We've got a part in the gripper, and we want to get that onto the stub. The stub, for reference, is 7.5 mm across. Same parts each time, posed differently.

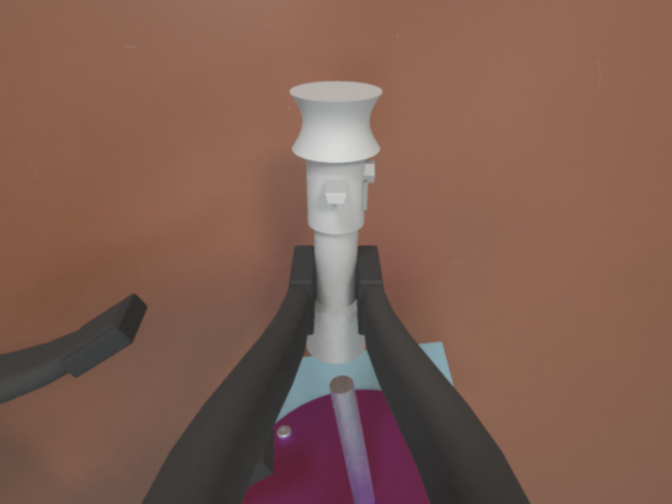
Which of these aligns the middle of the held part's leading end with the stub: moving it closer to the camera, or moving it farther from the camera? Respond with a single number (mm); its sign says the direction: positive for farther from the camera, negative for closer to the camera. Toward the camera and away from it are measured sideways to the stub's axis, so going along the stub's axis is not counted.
-4

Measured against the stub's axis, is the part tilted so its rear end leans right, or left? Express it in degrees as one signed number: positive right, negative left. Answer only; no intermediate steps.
+9

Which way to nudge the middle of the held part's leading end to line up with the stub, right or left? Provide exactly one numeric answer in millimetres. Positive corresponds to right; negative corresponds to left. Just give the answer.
-1

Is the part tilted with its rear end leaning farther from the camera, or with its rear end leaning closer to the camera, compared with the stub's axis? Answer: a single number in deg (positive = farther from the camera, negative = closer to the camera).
+1
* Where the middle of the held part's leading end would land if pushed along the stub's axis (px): (341, 373)

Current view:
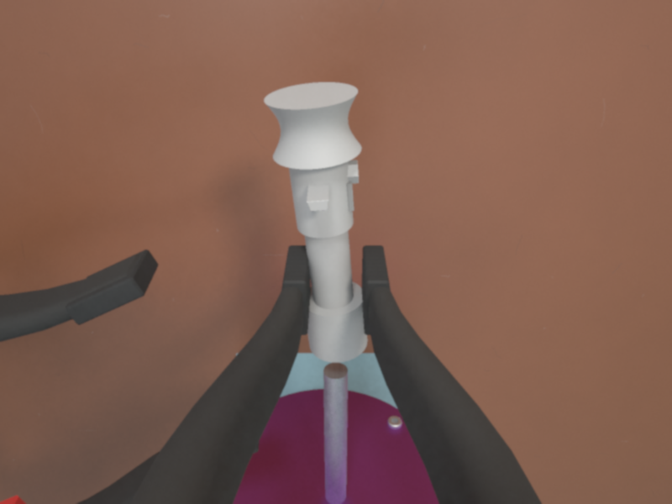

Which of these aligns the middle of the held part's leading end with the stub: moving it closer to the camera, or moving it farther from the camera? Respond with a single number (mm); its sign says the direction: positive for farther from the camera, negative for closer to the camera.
-2

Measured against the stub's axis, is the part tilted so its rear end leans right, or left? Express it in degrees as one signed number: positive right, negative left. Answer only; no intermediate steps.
-5

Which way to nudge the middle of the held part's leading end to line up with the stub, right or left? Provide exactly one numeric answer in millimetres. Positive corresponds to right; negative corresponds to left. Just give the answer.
-1

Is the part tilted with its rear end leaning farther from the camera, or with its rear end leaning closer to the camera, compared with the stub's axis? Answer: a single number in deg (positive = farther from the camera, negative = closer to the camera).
-3
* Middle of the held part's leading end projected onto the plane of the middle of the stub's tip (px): (338, 365)

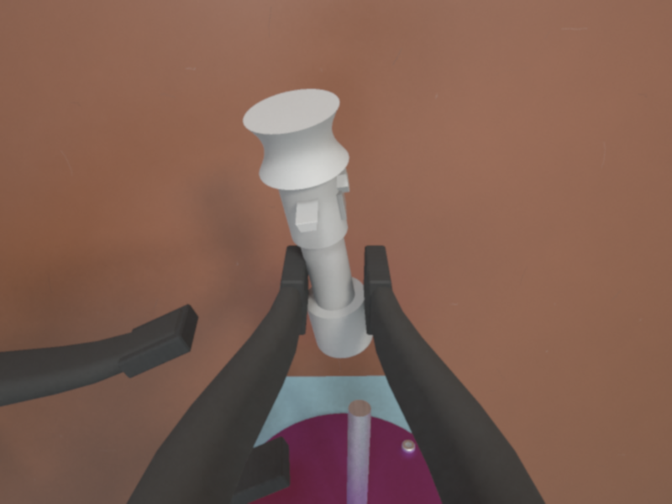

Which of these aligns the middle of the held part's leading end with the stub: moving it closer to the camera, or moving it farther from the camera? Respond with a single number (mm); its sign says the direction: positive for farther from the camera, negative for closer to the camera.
-2

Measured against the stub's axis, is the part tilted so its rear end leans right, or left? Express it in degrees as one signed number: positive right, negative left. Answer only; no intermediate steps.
-9

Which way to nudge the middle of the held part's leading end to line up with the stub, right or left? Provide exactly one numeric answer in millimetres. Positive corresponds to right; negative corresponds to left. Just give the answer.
+5

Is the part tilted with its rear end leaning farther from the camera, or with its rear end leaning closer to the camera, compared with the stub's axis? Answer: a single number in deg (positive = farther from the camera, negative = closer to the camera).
-11
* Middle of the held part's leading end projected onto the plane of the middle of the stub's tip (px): (343, 402)

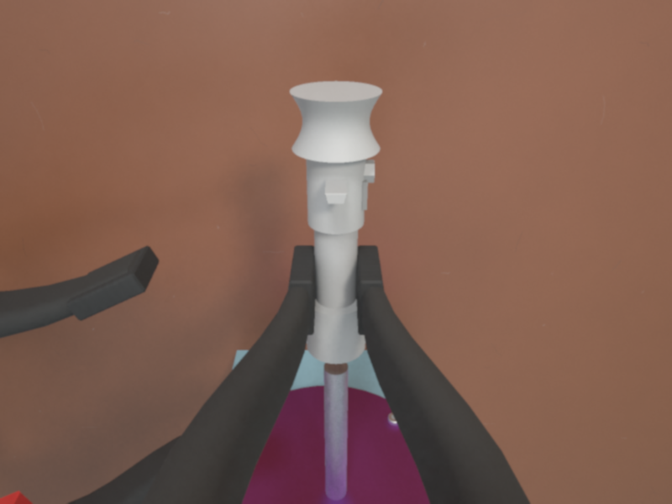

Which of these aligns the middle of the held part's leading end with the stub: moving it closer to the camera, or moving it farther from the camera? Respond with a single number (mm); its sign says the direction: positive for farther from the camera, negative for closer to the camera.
0

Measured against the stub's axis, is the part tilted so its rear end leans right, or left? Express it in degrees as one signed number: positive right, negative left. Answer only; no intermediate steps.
0

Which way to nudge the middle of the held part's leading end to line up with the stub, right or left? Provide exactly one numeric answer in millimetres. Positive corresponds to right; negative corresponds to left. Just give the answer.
0

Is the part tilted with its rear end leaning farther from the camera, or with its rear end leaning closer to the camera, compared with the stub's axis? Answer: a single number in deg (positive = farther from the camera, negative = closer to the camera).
0
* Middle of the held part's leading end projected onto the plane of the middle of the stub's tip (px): (336, 366)
